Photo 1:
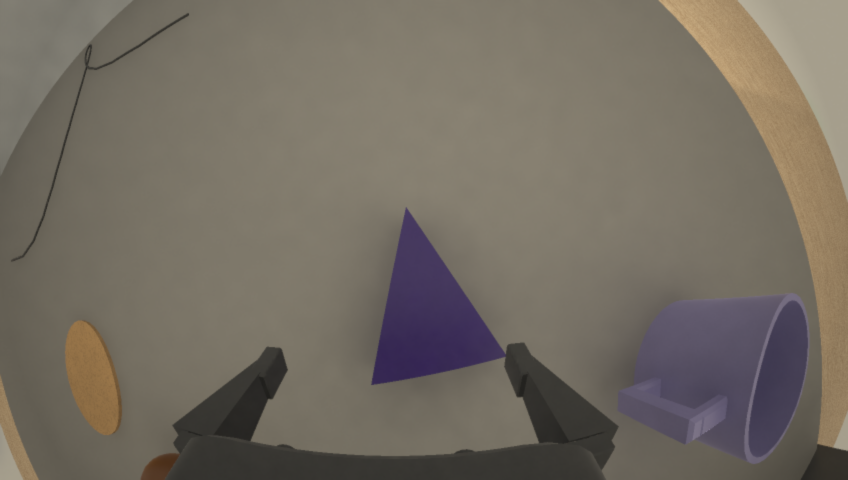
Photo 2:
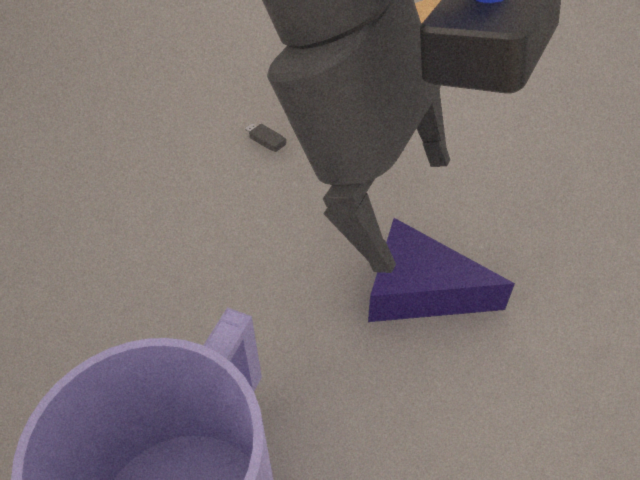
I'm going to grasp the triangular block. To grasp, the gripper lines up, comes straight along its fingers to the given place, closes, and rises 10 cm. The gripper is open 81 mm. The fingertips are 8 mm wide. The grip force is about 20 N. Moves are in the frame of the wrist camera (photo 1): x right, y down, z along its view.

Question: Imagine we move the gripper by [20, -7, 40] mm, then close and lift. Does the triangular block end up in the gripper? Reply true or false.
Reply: true

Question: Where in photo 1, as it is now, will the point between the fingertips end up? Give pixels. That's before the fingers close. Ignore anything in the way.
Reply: [443, 317]

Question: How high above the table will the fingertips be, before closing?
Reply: 10 mm
